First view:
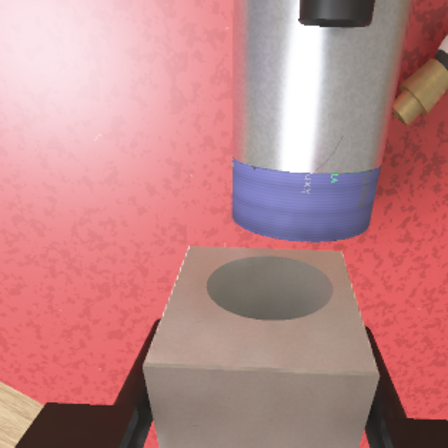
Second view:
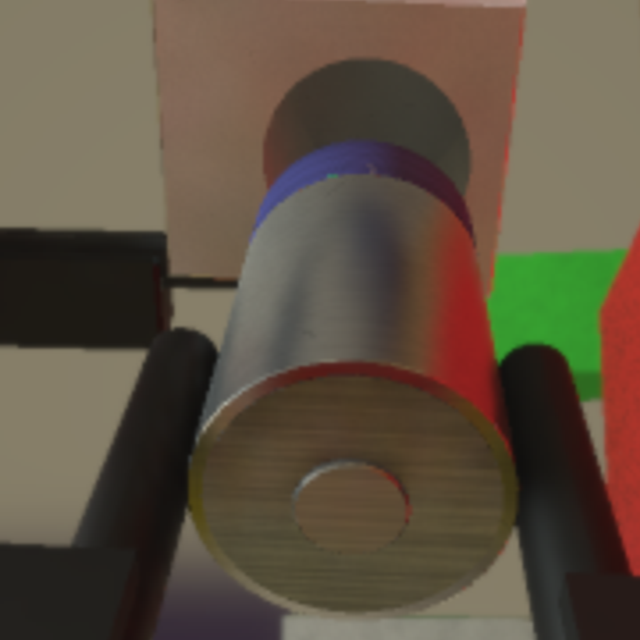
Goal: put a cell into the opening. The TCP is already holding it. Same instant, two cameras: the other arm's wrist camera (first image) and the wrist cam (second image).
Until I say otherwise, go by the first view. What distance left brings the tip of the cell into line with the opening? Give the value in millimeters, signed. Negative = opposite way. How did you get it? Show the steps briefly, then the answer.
Leading end at x=299, y=218, opening at x=269, y=284
Gap along the axis ≈ 17.7 mm
Pushed straight in, it lands at x=293, y=282
Its miss has a component of 24.2 px right
Scale that way ≈ 3.72 px/mm
Offset = 24.2 / 3.72 = 6.5 mm
So: 6.5
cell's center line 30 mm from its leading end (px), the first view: x=314, y=69
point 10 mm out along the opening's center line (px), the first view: x=271, y=249
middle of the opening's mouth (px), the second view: x=365, y=164
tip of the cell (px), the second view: x=363, y=246
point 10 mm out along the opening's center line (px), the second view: x=360, y=186
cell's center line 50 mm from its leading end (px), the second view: x=354, y=439
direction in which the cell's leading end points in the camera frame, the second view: [0.06, -0.54, 0.84]
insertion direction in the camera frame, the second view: [0.12, -0.52, 0.84]
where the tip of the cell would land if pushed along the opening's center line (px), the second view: x=372, y=203
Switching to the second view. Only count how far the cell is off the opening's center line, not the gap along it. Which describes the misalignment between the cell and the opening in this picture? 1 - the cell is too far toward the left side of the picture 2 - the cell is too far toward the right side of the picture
2
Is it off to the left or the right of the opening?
right
